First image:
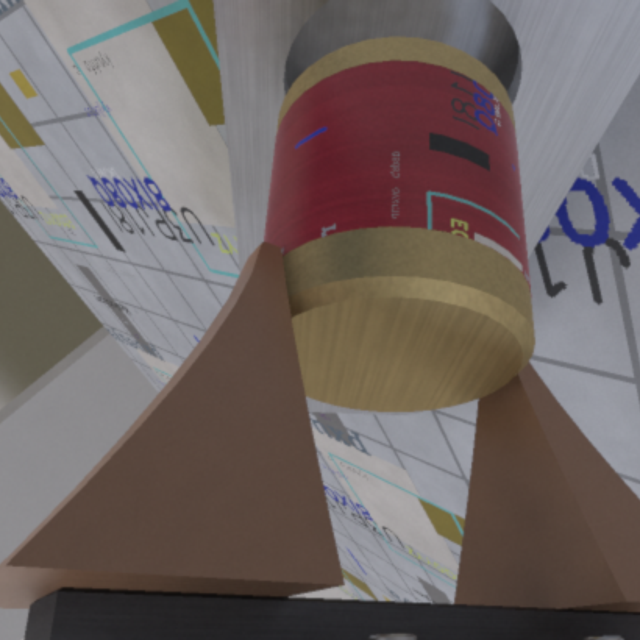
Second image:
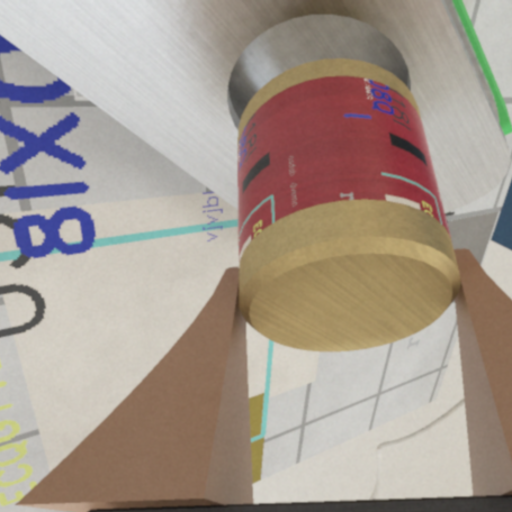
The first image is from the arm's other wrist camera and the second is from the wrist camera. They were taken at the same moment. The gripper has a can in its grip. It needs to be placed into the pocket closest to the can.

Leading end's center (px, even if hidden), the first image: x=394, y=134
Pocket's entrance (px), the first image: x=401, y=90
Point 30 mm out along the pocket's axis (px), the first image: x=407, y=206
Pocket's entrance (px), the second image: x=319, y=104
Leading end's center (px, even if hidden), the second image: x=328, y=136
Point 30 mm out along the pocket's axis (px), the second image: x=325, y=193
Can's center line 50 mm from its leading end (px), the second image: x=350, y=310
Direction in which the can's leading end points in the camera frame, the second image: [-0.07, -0.89, 0.45]
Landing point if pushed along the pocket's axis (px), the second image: x=325, y=101
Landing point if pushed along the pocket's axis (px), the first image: x=392, y=87

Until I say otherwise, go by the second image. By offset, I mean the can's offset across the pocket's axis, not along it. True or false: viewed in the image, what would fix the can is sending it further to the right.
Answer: False

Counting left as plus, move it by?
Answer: 1.8 mm

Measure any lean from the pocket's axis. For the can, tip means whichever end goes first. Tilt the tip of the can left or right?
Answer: Right

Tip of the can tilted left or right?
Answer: Left

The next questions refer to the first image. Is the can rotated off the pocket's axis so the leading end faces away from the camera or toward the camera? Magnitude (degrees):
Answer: 0°
